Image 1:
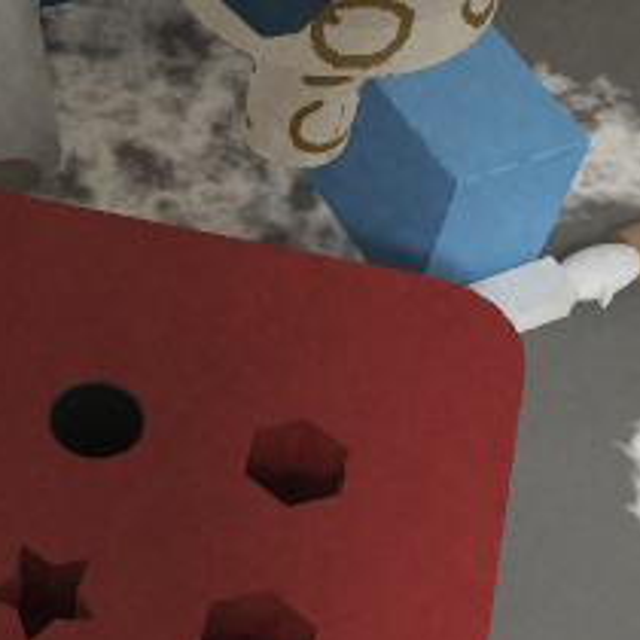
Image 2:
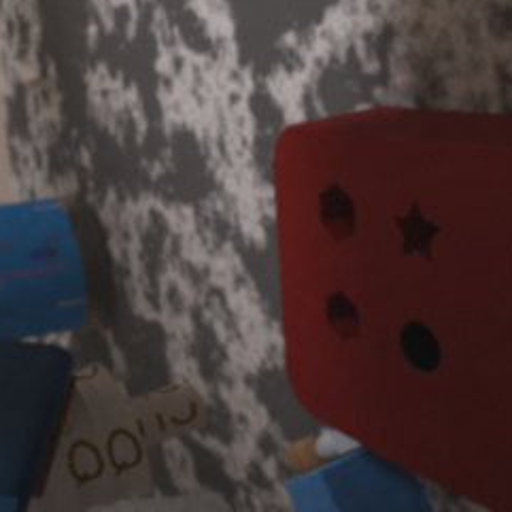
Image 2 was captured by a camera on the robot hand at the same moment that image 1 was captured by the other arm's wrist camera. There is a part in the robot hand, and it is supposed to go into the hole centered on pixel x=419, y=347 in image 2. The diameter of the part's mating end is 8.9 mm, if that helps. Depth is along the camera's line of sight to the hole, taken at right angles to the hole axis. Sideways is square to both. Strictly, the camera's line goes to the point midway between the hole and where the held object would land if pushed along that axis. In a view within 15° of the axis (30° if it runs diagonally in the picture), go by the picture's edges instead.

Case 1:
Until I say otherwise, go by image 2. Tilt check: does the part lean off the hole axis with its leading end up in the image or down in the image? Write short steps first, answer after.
Leading end at [194, 404]
20 mm back along its center line: [83, 439]
If it were straight, that would be at [83, 435]
The difference has a component of 4.4 px down in the image
At about 5.88 px/mm, that's 4.4 / 5.88 = 0.7 mm
Its rear end leans asin(0.7 / 20) = 2° that way, so its leading end points up in the image
So: Up
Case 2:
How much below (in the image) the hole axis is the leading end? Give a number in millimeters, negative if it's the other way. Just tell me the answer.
-5.1
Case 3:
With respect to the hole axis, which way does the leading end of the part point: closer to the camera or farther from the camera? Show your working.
If it were straight, the part would be seen about 68° from end-on
It's seen about 70° from end-on
Its rear end leans 70 - 68 = 2° farther from the camera, so its leading end points closer to the camera
So: Closer
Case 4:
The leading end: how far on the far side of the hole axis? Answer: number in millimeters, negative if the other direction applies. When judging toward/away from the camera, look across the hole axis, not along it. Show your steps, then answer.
Image 2: leading end at [194, 404], hole at [419, 347]
Image 1: leading end at [293, 133], hole at [96, 418]
Let g be the gap along the axis, d the offset away from image 2's camera, and s the offset downward in image 2
s ≈ -5.1 mm
In image 2 it looks 38.2 mm out along the axis: 0.79 g + 0.62 d + 0.01 s = 38.2
In image 1 it looks 14.5 mm across the axis (right is positive): 0.92 d - 0.39 s = 14.5
Solving: g = 37.7 mm, d = 13.6 mm
So: 13.6
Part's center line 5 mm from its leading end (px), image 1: [306, 79]
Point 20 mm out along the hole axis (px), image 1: [106, 284]
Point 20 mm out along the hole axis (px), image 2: [330, 386]
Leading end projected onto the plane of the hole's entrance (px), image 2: [368, 341]
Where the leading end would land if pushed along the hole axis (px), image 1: [230, 422]
